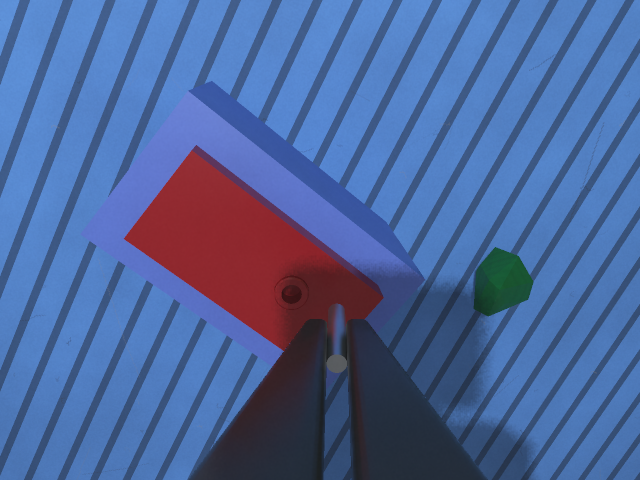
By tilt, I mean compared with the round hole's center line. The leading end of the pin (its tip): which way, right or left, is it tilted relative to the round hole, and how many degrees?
Right, 5.5°

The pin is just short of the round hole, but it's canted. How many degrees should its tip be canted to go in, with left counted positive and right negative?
+5.5°

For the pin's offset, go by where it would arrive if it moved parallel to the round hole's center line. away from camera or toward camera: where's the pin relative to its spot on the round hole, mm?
away from camera, 3 mm

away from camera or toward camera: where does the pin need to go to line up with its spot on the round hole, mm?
toward camera, 3 mm

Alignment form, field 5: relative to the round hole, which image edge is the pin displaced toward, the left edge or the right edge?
Right edge
